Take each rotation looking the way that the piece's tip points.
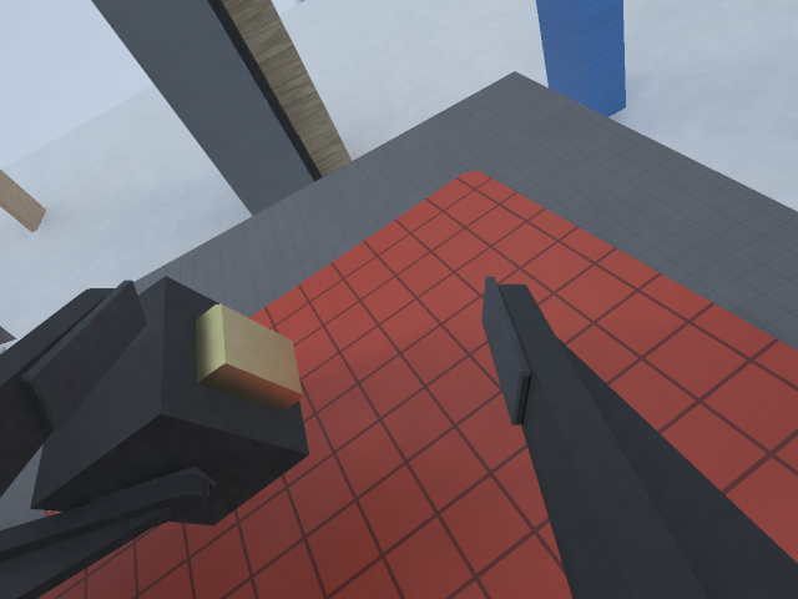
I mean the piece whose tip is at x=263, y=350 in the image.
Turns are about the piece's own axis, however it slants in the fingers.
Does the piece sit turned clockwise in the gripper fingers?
yes
